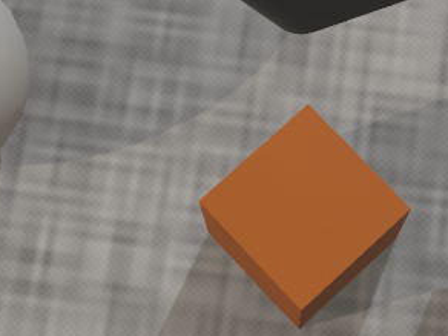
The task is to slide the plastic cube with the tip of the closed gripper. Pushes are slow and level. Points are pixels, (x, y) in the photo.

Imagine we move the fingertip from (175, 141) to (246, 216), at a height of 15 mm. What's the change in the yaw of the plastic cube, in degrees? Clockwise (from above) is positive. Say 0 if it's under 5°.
-30
